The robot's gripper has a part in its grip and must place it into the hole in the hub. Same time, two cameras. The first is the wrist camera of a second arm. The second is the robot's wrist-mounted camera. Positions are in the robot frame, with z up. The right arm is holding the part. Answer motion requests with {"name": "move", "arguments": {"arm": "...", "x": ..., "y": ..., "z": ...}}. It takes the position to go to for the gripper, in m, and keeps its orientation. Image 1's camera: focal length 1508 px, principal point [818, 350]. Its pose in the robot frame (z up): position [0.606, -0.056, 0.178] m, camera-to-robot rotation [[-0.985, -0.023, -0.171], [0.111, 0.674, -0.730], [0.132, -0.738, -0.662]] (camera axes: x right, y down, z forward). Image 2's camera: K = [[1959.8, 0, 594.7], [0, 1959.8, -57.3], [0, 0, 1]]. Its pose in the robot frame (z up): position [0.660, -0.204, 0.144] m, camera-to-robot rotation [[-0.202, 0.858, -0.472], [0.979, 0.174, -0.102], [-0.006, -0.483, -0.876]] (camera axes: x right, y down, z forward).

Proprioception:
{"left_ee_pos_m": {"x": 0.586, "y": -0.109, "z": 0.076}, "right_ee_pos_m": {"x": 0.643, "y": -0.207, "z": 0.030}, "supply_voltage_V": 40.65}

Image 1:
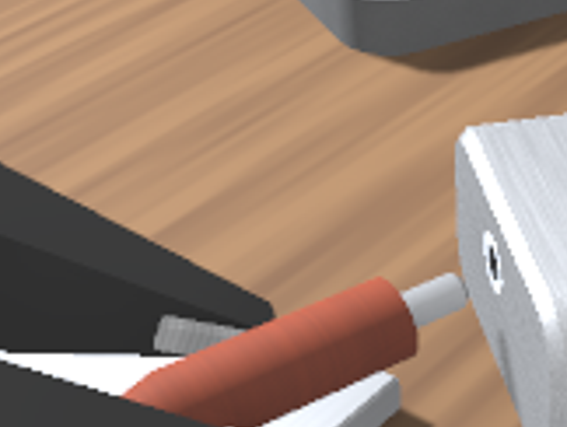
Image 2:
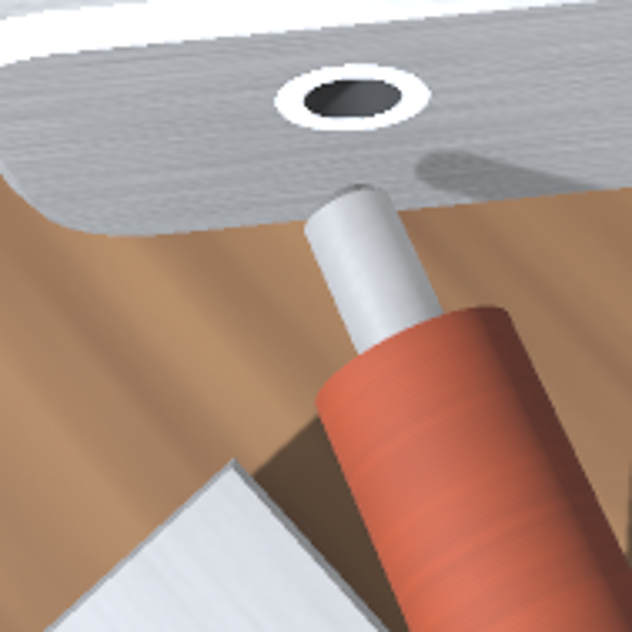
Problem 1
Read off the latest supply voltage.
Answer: 40.65 V
